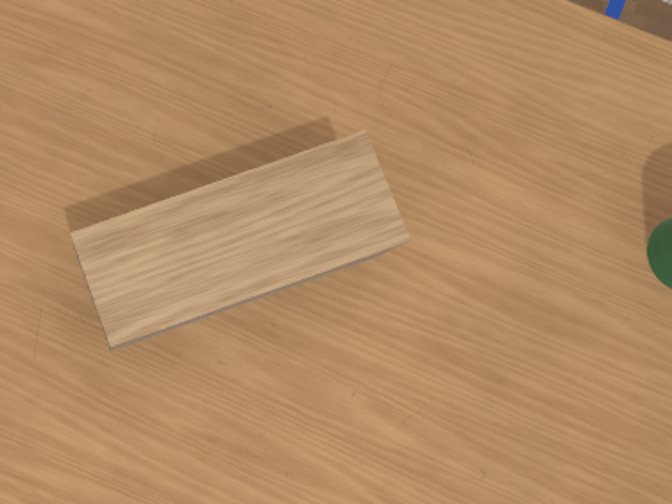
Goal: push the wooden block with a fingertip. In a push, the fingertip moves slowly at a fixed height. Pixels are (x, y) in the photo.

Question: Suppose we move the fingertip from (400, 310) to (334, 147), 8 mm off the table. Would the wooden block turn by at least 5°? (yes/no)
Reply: yes
